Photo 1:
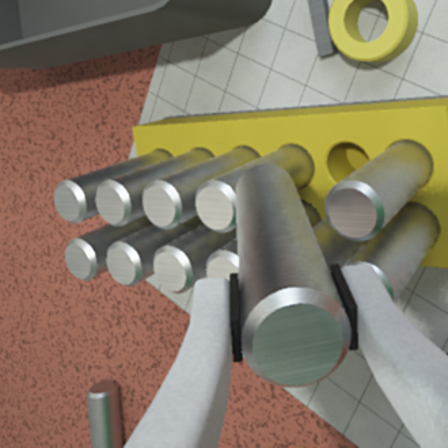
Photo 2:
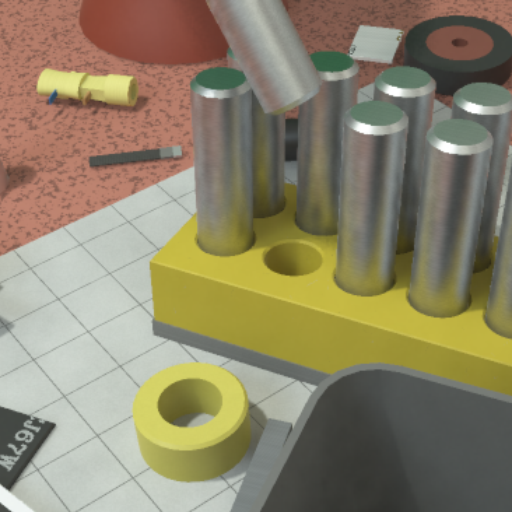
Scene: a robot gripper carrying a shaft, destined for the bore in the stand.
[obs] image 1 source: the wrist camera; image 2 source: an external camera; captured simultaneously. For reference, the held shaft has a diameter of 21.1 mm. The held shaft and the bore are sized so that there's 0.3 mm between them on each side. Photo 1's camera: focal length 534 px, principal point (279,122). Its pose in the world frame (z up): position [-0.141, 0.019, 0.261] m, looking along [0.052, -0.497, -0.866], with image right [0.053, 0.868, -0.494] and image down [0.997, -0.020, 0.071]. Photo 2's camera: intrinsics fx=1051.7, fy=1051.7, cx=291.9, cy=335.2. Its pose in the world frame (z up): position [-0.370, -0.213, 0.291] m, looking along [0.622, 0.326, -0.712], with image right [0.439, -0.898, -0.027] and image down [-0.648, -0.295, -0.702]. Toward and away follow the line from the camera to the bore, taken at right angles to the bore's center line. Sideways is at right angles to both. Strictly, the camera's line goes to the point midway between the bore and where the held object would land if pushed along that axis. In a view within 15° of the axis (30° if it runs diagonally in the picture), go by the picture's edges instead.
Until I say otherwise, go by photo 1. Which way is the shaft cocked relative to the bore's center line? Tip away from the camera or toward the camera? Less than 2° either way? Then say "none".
Away
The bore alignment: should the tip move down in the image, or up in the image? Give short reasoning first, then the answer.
Tip at (265,190), bore at (347,165)
Gap along the axis ≈ 67.5 mm
Pushed straight in, it lands at (338,149)
Its miss has a component of 17.8 px up in the image
Scale that way ≈ 2.17 px/mm
Offset = 17.8 / 2.17 = 8.2 mm
Answer: Down
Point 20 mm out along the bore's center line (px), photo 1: (329,176)
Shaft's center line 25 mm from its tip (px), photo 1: (270,216)
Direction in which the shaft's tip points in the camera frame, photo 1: [-0.09, -0.19, 0.98]
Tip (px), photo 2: (296,102)
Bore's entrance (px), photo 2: (293,257)
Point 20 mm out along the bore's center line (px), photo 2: (294,211)
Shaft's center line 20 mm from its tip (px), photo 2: (267,46)
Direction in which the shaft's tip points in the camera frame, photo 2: [0.47, 0.83, 0.31]
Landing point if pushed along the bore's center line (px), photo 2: (293,270)
